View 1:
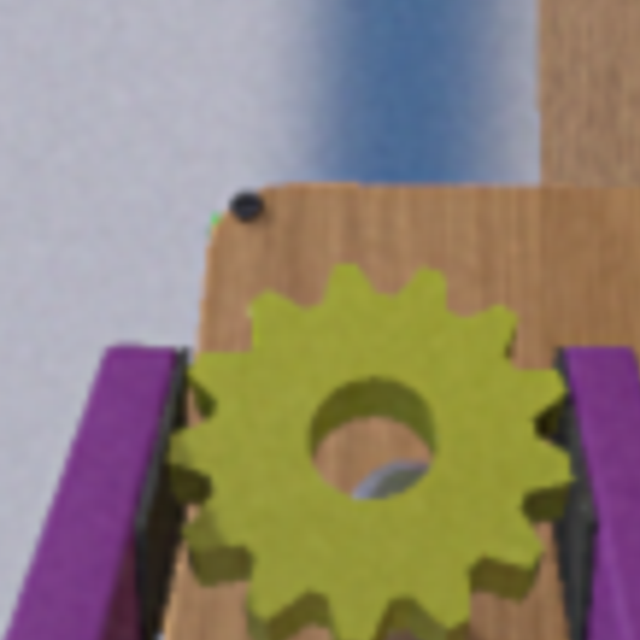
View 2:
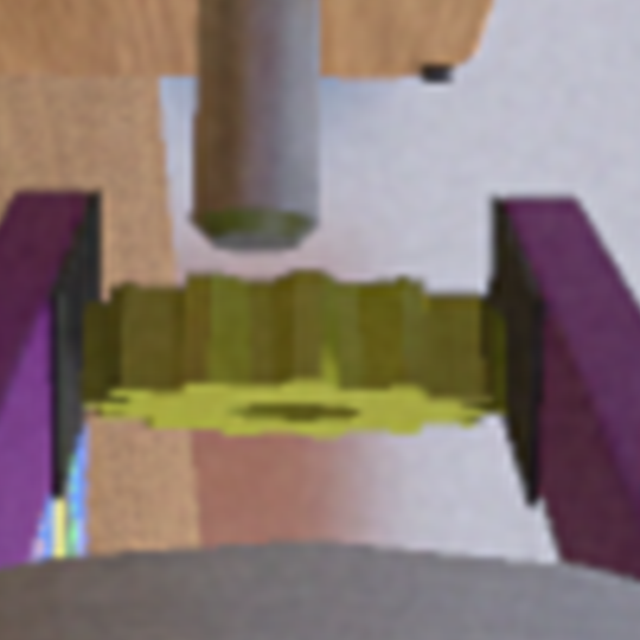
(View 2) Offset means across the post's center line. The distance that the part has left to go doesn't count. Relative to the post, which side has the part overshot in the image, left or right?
Right

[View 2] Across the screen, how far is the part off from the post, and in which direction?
3.9 mm to the right
